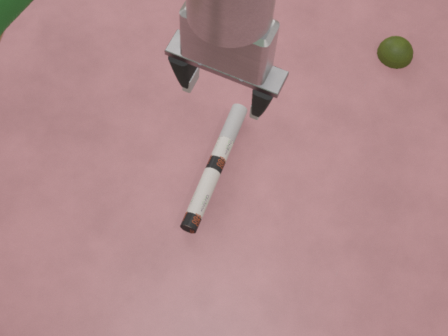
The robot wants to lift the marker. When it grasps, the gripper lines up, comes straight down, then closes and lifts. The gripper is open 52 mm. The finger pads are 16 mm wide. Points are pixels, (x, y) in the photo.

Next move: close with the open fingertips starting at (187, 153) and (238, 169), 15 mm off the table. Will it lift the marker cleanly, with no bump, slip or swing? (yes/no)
no
